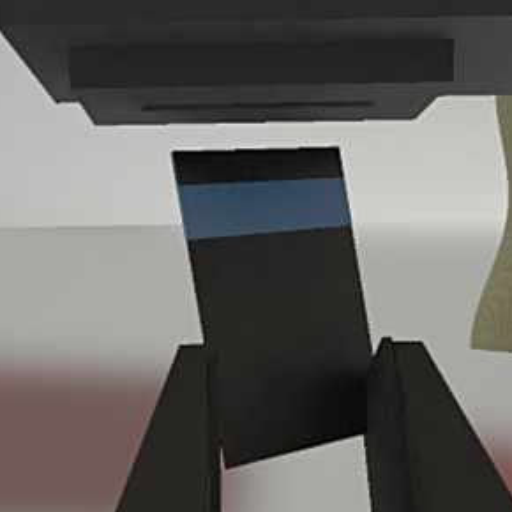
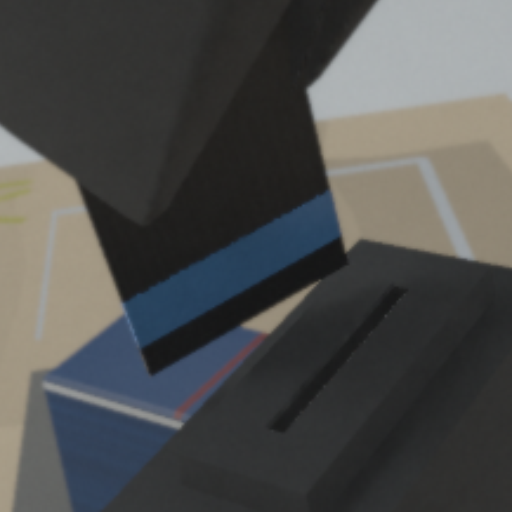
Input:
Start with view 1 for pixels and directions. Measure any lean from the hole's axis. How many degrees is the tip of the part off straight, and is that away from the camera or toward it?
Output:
2.7°, away from the camera

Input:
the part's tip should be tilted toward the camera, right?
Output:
yes

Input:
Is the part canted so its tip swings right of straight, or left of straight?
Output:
Left

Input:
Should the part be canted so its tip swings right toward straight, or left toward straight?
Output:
Right

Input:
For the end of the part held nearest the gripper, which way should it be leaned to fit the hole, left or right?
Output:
left

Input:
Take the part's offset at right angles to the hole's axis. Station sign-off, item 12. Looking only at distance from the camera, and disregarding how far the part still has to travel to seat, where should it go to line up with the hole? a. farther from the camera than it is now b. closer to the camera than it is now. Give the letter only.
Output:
b

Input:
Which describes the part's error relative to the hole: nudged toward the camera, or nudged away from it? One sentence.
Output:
It's nudged away from the camera.
